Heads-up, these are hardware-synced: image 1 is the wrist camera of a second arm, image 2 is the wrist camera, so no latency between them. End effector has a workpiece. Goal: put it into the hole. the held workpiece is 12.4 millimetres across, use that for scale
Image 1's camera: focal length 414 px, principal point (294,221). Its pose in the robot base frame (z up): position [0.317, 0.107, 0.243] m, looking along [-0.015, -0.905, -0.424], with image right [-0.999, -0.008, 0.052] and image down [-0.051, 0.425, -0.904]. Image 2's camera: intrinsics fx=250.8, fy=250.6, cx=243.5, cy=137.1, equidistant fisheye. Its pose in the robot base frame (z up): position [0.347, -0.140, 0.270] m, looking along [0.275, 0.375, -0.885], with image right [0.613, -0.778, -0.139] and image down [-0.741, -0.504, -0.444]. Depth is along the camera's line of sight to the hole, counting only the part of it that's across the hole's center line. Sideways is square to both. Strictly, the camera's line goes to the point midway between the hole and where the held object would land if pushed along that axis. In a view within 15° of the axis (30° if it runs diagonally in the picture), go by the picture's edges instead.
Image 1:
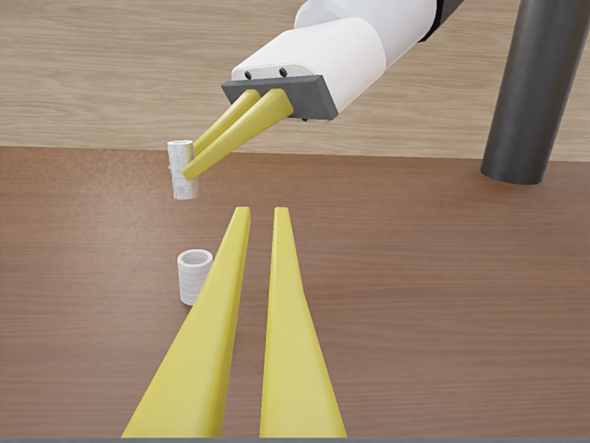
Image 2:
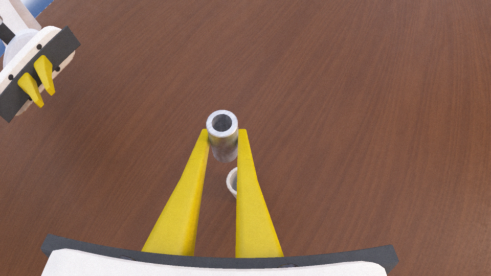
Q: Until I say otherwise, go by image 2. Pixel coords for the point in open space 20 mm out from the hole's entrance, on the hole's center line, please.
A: (235,169)

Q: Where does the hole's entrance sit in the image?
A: (241,180)

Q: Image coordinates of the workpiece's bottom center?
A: (225,150)

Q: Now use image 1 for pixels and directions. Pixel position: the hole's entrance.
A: (195,257)

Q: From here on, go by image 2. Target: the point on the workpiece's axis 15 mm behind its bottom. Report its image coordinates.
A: (223,137)

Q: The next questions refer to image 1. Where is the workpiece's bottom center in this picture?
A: (186,196)

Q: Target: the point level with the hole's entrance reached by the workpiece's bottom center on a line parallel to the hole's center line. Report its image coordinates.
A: (190,260)

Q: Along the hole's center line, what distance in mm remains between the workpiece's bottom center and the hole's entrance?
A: 38.1 mm

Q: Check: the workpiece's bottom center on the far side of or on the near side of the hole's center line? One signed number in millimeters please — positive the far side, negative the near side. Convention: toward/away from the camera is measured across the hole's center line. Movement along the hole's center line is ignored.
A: -3.3

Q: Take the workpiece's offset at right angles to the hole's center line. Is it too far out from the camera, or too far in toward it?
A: Too far in toward the camera, 3.3 mm.

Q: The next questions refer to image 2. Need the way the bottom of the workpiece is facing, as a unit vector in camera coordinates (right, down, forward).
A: [-0.01, 0.44, 0.90]

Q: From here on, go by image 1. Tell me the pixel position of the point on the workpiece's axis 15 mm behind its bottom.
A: (183,167)

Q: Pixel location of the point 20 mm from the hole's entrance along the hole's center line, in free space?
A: (193,225)

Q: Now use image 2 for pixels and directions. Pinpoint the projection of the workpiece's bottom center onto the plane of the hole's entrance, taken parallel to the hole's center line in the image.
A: (238,175)

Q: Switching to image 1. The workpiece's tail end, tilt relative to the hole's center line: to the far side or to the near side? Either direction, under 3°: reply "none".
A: far side

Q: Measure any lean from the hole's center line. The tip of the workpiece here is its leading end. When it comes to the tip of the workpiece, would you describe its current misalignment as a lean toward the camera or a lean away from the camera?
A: Toward

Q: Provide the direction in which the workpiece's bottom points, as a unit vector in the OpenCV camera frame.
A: [0.04, 0.95, 0.31]

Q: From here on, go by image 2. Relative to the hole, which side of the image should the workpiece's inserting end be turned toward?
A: Right

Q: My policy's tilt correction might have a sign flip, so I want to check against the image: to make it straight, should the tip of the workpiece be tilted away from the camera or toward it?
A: The tip should be tilted toward the camera.
